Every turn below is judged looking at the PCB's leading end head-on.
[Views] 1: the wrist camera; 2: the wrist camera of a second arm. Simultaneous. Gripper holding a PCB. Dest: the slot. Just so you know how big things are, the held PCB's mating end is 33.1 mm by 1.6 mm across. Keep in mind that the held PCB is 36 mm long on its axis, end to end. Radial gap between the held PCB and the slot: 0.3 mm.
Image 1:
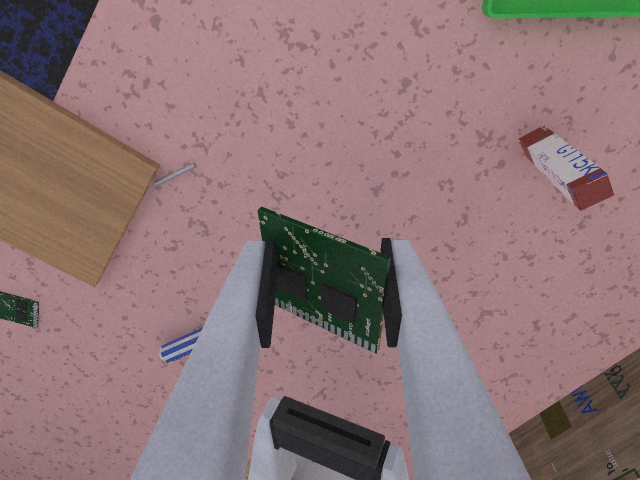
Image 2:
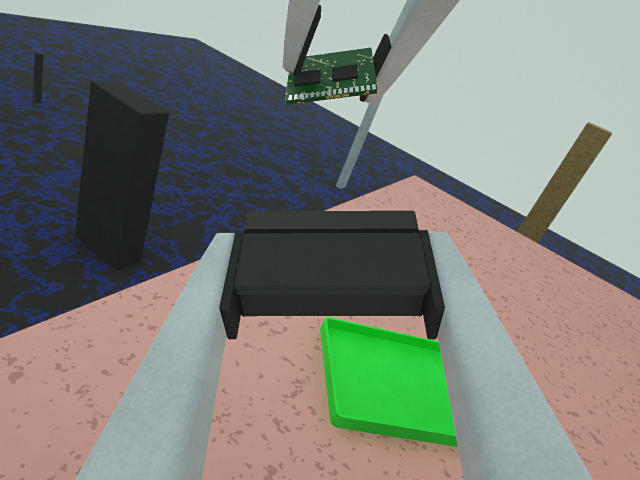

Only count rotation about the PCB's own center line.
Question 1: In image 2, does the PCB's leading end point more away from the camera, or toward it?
toward

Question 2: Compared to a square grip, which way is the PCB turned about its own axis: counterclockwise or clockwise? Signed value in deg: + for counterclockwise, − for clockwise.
30.2

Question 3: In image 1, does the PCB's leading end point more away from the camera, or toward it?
away
